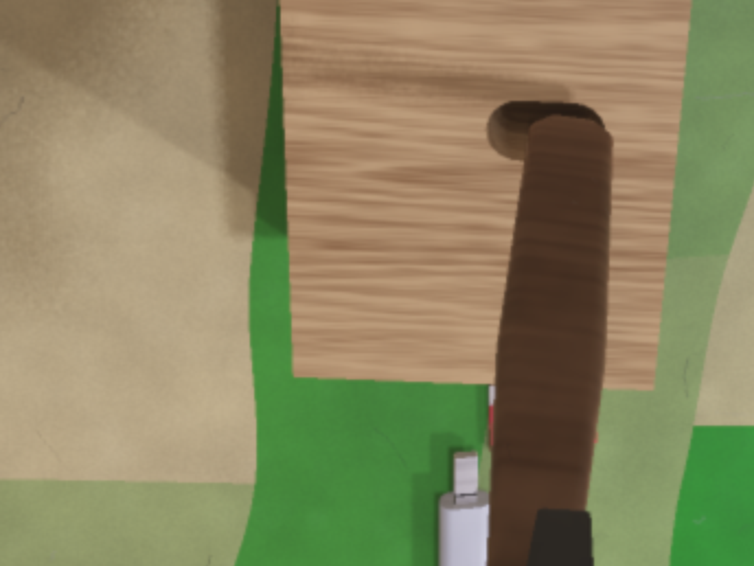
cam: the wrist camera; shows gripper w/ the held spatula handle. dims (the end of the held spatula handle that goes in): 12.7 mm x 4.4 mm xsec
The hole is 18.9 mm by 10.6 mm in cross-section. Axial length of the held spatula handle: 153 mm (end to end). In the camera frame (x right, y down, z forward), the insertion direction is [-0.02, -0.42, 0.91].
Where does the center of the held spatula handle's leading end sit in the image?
[571, 125]
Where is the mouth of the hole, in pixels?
[545, 132]
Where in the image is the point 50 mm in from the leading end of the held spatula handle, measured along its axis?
[554, 321]
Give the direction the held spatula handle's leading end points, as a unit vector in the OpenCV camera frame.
[0.03, -0.45, 0.89]
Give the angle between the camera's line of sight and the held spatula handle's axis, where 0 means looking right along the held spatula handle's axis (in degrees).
28°
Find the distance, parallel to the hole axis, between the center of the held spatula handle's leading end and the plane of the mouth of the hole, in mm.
9 mm
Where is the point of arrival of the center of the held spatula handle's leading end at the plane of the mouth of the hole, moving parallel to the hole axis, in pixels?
[571, 100]
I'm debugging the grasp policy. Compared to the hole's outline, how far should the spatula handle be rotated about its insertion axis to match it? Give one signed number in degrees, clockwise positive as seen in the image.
-5°
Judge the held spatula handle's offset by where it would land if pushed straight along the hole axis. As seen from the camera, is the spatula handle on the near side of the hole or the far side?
near
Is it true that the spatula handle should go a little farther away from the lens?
Yes
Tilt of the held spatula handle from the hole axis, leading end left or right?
right
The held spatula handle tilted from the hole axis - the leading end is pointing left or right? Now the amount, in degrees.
right, 3°
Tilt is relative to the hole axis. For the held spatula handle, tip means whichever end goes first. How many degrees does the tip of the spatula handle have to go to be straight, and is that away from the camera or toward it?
2°, away from the camera
